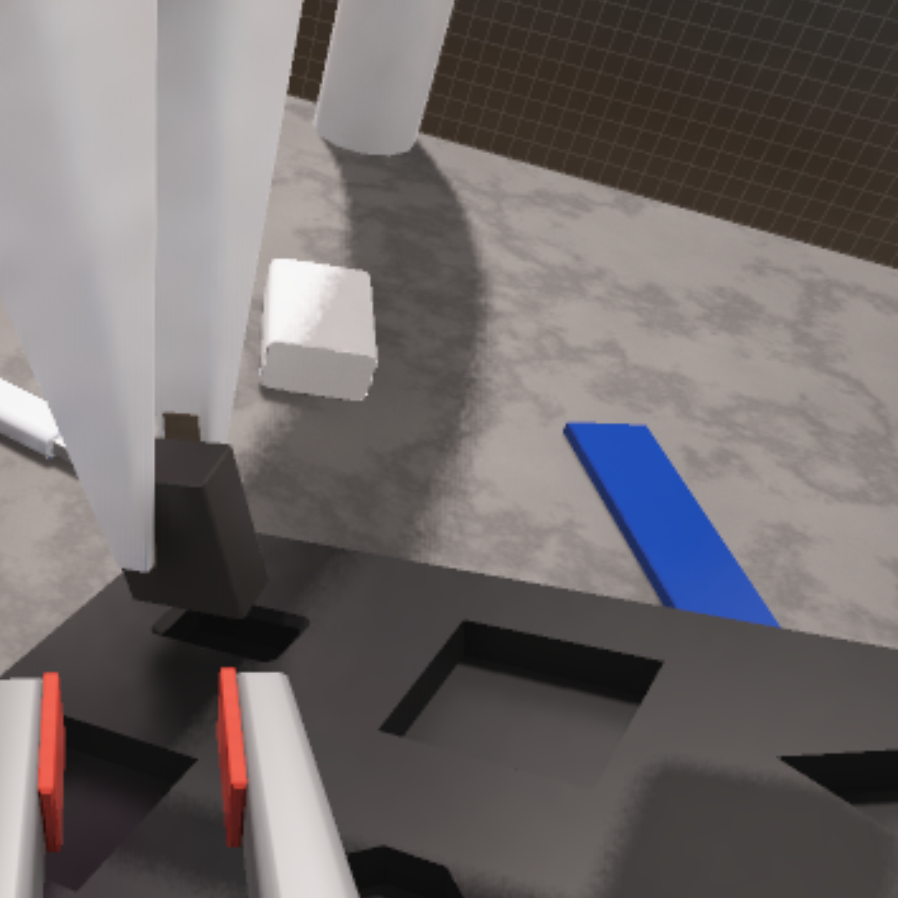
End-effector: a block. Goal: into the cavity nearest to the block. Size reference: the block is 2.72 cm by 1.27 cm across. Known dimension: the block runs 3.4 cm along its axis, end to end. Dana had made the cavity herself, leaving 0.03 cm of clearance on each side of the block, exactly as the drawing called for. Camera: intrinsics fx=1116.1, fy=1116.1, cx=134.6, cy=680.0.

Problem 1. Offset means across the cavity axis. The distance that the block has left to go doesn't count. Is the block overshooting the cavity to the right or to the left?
left
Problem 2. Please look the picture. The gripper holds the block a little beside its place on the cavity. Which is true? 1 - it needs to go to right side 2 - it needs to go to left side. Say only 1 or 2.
1
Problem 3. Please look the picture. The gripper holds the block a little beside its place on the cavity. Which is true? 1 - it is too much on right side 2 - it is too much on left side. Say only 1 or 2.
2
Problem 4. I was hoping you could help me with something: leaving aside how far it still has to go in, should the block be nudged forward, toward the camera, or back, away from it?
forward
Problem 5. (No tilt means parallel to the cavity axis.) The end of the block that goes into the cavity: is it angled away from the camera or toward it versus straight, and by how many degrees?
Away from the camera, 9.1°
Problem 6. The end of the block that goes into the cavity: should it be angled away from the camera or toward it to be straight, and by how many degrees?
Toward the camera, 9.1°
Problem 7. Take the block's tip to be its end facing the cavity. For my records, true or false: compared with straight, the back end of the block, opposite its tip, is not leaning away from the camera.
True
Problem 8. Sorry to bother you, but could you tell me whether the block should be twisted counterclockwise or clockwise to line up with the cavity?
Clockwise
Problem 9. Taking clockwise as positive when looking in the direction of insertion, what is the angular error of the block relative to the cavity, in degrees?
-3.5°
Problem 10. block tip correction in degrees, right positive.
-6.6
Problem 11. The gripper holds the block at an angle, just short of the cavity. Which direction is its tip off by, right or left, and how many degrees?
Right, 6.6 degrees
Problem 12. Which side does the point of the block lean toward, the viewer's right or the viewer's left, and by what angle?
The viewer's right, 6.6°
